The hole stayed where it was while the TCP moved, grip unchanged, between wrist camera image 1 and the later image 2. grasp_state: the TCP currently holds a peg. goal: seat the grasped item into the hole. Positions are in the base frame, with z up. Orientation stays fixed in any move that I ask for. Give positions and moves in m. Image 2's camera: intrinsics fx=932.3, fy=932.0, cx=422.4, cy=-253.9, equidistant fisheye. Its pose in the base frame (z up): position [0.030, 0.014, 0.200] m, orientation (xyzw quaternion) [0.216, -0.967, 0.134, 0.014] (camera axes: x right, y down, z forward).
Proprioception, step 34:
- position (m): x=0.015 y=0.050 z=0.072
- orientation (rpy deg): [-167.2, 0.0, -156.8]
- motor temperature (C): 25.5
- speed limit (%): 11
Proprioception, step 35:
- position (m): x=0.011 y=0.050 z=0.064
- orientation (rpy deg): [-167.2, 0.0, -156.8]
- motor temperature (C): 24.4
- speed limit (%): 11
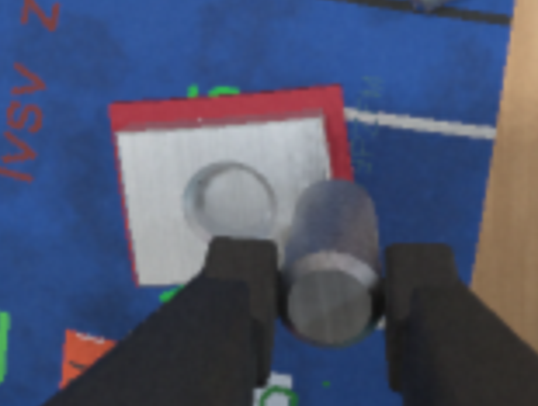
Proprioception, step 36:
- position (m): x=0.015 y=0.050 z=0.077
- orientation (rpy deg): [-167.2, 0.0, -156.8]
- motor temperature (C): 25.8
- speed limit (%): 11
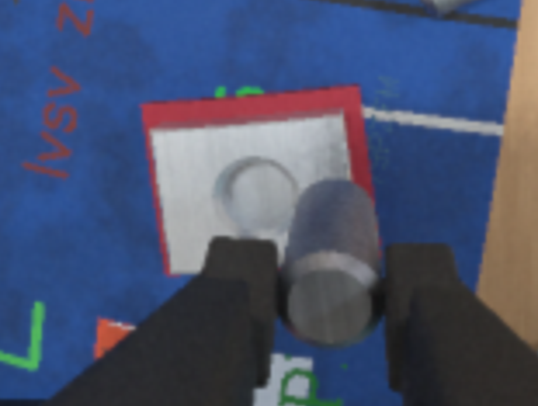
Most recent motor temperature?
25.8 C
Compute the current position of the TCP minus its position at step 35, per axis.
x=0.004 y=0.000 z=0.013
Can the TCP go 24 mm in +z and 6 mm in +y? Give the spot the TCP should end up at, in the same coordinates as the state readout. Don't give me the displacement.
x=0.015 y=0.056 z=0.101
